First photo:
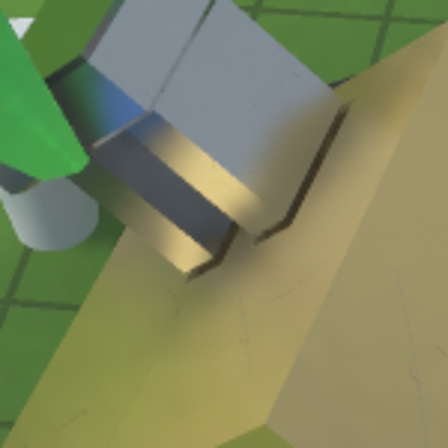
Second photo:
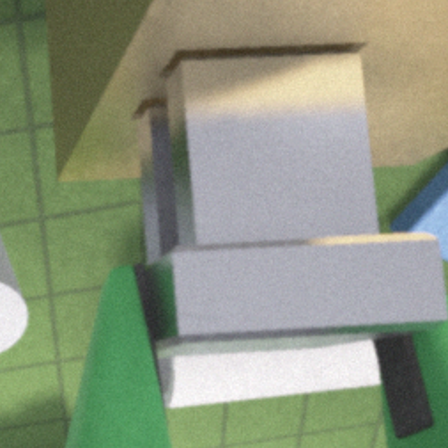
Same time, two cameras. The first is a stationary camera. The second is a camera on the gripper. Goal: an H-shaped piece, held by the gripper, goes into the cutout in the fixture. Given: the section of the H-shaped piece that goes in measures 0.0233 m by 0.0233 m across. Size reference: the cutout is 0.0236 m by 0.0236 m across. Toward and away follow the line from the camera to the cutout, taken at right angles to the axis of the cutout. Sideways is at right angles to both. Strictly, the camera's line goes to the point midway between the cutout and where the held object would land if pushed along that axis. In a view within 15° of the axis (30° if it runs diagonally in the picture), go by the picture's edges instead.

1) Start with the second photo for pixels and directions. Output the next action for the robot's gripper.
It's lined up and straight, so guide it straight in.
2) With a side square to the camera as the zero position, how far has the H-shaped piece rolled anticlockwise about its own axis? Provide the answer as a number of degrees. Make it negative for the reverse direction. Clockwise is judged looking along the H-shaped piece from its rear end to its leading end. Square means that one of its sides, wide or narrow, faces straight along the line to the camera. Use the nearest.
-22.2
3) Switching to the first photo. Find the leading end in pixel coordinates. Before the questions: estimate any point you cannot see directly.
(268,189)
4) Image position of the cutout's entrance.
(270,190)
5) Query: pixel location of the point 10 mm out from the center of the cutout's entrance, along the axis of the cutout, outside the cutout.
(217,146)
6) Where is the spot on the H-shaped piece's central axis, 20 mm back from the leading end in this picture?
(161,99)
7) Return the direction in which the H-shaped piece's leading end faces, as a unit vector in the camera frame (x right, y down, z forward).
[0.67, 0.63, 0.39]
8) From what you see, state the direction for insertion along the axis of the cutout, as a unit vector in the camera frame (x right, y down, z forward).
[0.67, 0.63, 0.38]
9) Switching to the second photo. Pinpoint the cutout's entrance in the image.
(236,85)
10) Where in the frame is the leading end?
(236,86)
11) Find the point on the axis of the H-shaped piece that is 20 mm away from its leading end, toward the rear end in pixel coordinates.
(249,224)
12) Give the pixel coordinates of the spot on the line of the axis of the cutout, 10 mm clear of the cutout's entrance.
(242,153)
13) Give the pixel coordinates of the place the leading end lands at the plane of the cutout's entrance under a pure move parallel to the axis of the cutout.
(236,85)
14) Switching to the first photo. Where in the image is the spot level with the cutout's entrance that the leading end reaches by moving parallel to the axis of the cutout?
(269,190)
